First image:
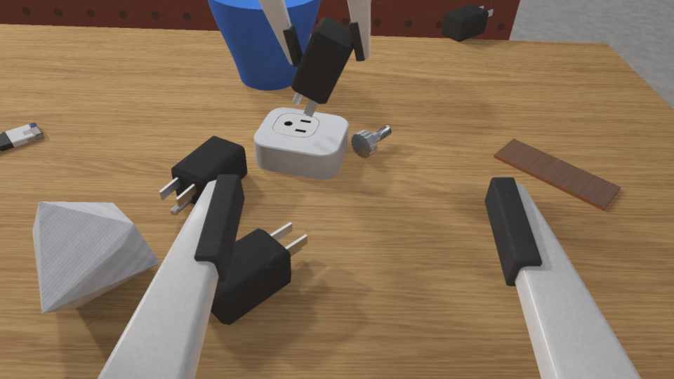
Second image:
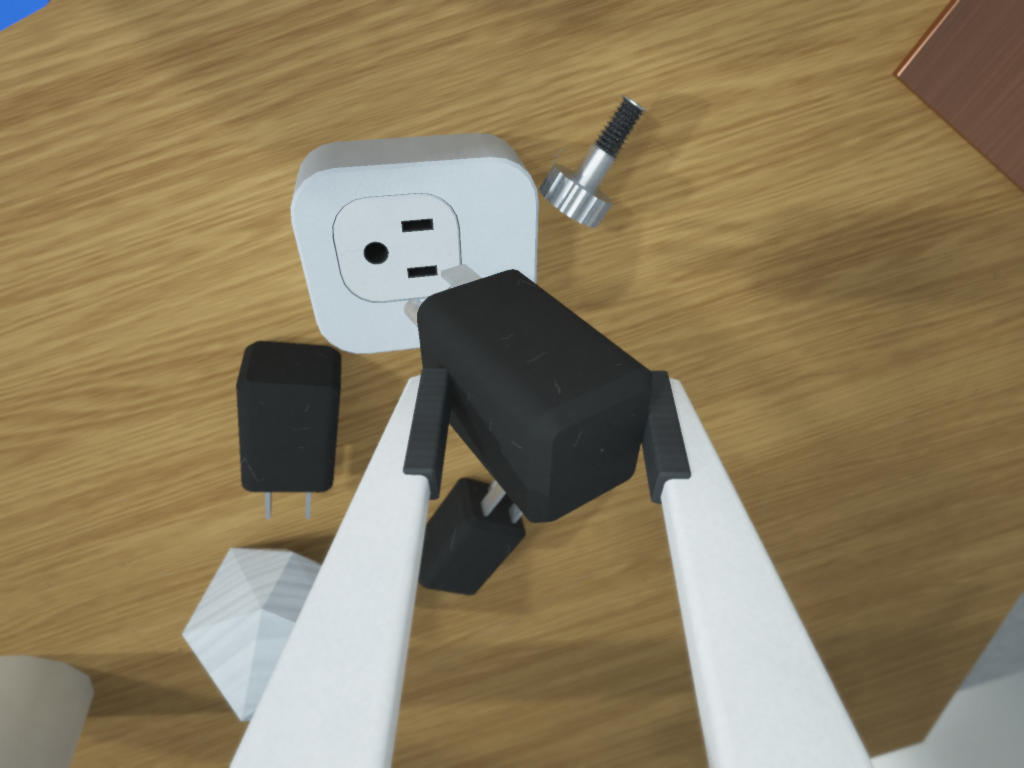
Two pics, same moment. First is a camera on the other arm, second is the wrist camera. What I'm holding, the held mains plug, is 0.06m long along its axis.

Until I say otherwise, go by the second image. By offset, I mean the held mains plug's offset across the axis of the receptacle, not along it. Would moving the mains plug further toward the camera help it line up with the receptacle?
Yes

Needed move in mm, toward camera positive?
4 mm

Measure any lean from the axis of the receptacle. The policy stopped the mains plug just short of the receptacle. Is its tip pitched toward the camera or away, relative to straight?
Its tip is pitched toward the camera.

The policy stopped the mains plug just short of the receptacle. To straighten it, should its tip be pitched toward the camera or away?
Its tip should be pitched away from the camera.

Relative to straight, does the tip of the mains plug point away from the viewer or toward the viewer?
toward

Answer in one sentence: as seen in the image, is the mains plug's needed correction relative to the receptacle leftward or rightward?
Its needed correction is leftward.

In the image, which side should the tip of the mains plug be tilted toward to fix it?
Right

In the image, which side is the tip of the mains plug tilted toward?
Left
